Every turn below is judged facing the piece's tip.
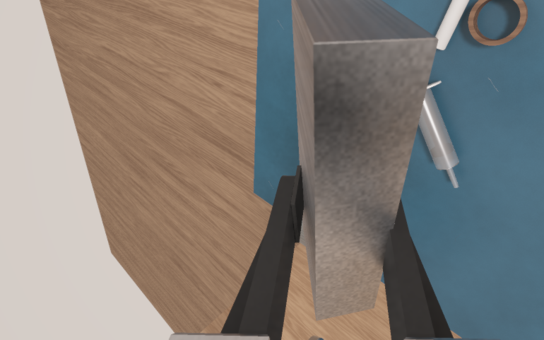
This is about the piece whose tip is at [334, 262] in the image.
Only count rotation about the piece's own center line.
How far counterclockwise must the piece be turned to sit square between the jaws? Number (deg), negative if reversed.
13

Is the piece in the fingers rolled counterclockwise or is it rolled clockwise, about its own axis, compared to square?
Clockwise
